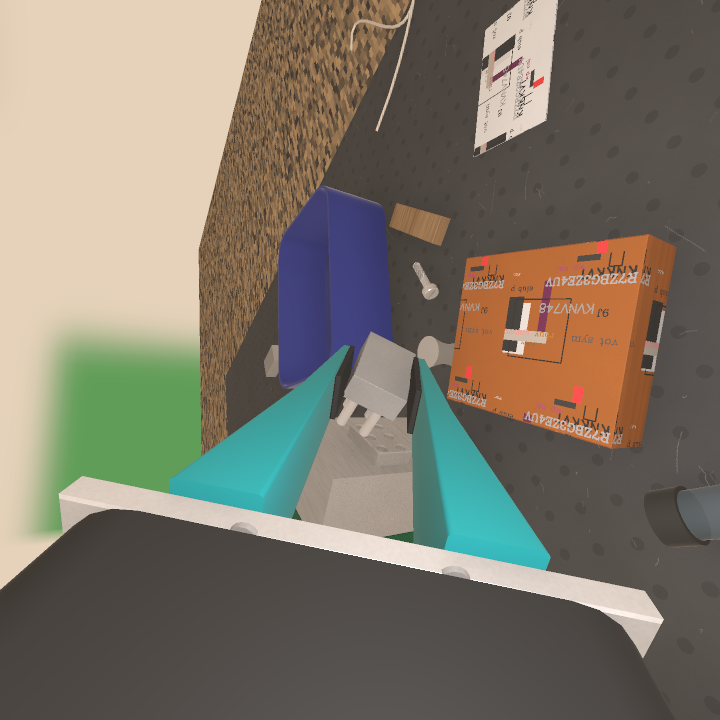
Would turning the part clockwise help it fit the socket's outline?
No.

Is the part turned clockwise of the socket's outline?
Yes.

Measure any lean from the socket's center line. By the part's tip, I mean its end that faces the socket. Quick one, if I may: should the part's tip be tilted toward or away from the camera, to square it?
Toward

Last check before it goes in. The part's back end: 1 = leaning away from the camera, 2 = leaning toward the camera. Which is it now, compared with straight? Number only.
2

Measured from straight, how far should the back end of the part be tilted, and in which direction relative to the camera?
22°, away from the camera

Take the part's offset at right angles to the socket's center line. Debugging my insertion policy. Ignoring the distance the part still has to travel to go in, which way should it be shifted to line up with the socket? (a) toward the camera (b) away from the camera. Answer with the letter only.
b

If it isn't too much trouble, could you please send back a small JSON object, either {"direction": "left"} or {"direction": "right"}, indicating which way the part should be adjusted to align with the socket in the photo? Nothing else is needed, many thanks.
{"direction": "right"}

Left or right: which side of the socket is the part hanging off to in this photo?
left

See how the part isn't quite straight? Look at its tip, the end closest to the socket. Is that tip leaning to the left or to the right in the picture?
Left

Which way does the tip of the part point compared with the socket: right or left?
Left
